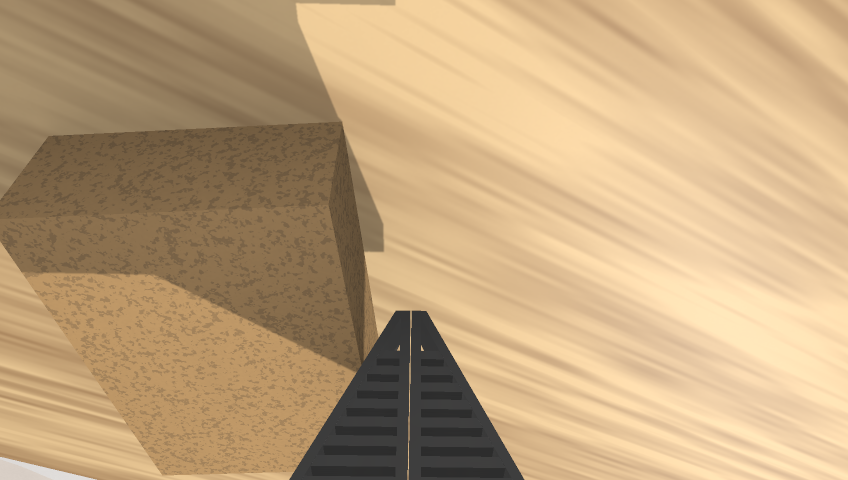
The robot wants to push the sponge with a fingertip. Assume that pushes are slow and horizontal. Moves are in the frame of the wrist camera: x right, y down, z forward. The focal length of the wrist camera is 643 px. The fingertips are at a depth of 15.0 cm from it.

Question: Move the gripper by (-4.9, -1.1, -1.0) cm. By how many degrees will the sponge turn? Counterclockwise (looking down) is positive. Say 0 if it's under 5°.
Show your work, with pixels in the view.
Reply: The push goes from (410, 323) to (187, 279).
In the view, it goes mostly left.
The center of mass is at (238, 325).
The push's line passes above the center of mass.
Pushing left, above the center of mass, turns it counterclockwise.
Answer: 24

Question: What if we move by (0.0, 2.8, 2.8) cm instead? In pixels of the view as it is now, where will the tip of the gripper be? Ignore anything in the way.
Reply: (412, 410)

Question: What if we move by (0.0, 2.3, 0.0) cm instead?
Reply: (410, 422)
